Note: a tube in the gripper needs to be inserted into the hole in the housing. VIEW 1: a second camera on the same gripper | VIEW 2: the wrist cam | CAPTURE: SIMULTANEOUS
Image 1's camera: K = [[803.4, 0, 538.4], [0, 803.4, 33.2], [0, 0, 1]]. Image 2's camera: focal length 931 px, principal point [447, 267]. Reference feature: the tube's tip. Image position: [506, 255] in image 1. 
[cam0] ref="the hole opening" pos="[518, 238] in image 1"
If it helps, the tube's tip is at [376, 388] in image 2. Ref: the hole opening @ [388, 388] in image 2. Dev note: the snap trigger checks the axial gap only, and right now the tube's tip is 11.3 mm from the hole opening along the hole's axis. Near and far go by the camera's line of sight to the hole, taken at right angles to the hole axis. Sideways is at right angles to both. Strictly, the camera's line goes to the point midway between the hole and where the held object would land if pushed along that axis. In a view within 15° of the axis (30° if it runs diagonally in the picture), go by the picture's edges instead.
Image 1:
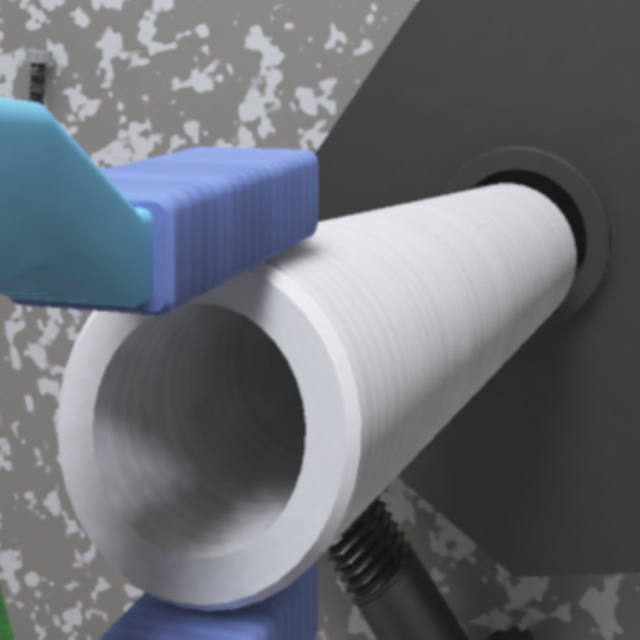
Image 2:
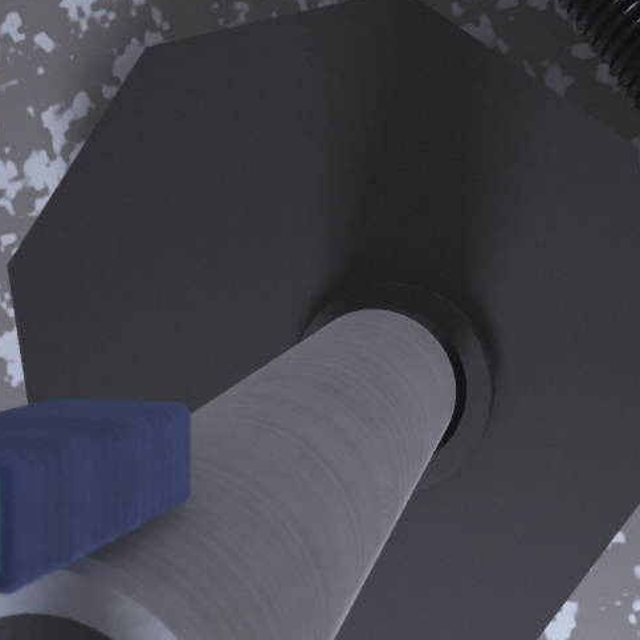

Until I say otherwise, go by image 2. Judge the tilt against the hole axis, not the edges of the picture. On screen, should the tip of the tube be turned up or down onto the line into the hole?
down
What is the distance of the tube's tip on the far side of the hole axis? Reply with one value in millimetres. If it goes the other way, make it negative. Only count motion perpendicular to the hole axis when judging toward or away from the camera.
-1
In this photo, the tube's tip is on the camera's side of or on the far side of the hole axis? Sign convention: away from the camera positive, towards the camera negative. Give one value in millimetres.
-1
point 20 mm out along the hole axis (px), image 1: [499, 260]
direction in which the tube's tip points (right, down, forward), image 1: [0.22, 0.13, 0.97]
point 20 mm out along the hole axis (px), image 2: [363, 400]
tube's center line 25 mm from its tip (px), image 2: [344, 423]
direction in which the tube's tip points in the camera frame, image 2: [0.16, -0.13, 0.98]
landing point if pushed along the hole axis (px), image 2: [389, 382]
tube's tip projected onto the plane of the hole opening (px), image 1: [516, 243]
